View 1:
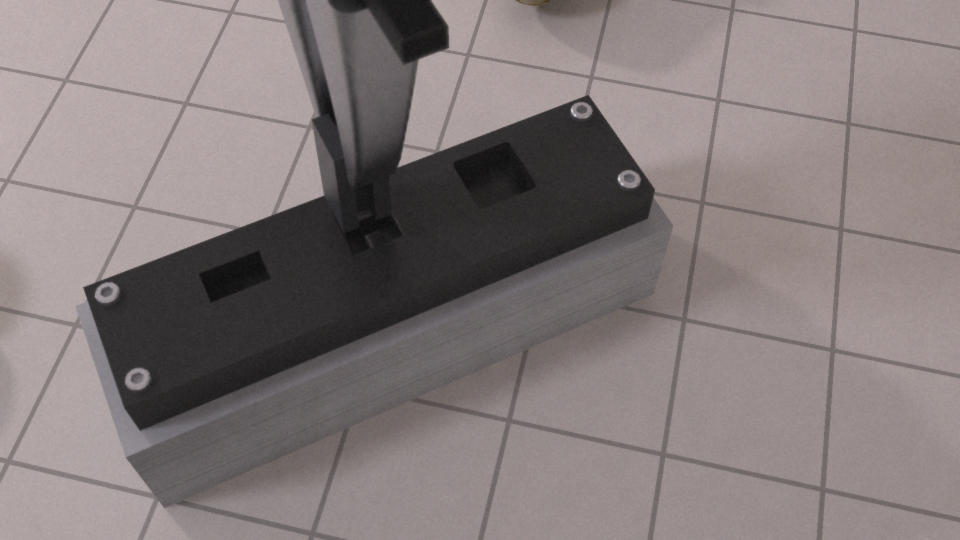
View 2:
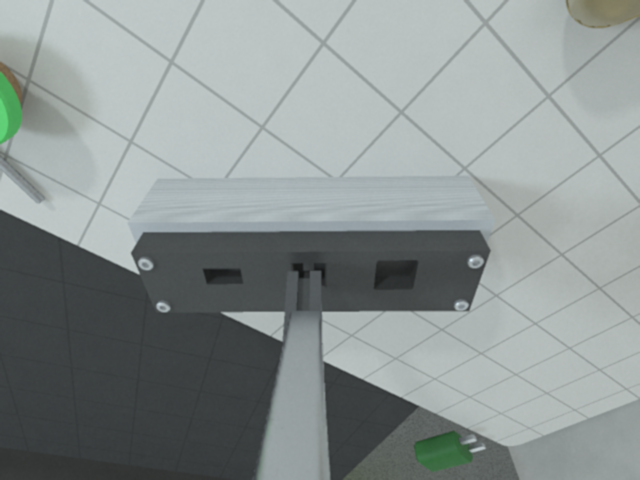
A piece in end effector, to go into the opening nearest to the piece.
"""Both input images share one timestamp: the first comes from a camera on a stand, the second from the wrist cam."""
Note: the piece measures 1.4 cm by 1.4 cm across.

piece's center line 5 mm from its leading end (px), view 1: [356, 194]
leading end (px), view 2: [305, 282]
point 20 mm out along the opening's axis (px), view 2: [307, 310]
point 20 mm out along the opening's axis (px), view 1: [362, 181]
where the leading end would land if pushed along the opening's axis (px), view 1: [359, 218]
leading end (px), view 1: [357, 204]

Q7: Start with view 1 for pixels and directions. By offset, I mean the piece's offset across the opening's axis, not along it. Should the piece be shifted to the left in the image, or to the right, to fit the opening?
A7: It should be shifted to the right.
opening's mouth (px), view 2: [309, 275]

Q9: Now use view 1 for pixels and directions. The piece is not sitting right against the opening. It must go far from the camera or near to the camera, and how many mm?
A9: Near to the camera, by 2.3 mm.

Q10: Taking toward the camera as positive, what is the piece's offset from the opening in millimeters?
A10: -2.3 mm
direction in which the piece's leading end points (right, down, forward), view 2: [-0.01, -0.67, 0.75]

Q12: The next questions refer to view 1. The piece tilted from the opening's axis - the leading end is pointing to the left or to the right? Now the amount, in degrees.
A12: left, 1.6°
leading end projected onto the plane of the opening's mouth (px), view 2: [305, 271]
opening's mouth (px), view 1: [368, 223]
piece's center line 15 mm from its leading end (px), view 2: [304, 310]
